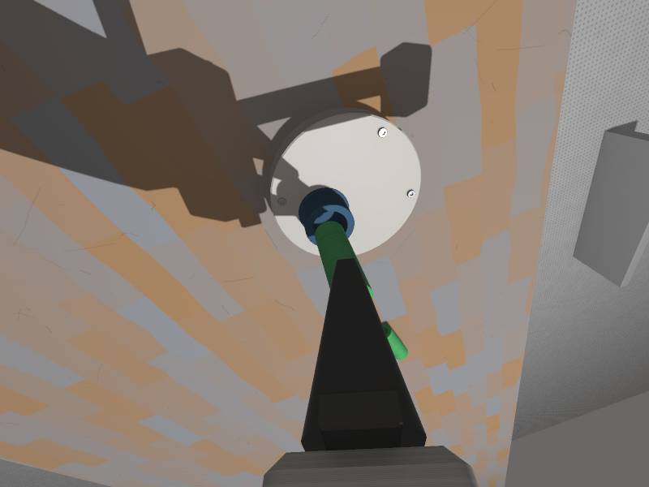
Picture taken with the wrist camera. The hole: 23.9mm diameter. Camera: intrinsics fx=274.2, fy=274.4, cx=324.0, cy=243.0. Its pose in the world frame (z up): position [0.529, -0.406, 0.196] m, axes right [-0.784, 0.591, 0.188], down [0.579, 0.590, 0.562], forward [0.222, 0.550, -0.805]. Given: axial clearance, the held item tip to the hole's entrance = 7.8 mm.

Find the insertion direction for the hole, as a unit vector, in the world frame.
[0.00, 0.00, -1.00]
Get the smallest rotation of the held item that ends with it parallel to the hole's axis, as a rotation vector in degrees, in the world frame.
[0, 0, 0]
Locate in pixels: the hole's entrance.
[330, 227]
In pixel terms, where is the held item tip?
[329, 234]
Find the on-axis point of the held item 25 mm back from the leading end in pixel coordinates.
[338, 257]
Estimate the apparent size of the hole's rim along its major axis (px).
36 px
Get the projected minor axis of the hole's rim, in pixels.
30 px
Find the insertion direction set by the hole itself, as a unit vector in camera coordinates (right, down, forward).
[-0.19, -0.56, 0.81]
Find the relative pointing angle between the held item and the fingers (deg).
11°
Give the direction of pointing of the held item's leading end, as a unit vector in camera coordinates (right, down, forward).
[-0.19, -0.56, 0.81]
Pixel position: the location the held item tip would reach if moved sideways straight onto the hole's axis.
[332, 233]
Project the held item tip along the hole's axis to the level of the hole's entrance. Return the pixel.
[327, 227]
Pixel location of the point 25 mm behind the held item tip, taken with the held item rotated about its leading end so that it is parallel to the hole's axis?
[338, 257]
